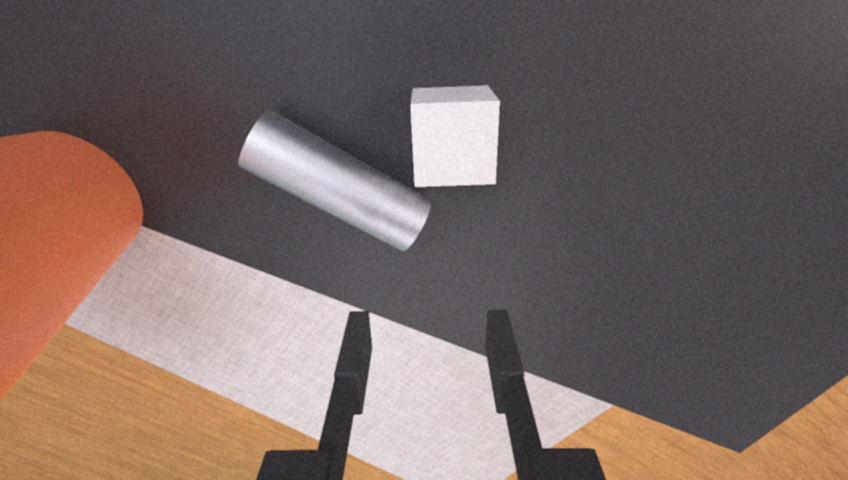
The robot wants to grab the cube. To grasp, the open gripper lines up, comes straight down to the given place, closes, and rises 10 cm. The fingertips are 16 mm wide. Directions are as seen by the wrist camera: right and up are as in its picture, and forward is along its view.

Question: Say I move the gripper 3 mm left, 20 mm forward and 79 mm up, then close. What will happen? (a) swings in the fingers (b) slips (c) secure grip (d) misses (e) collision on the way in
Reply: e
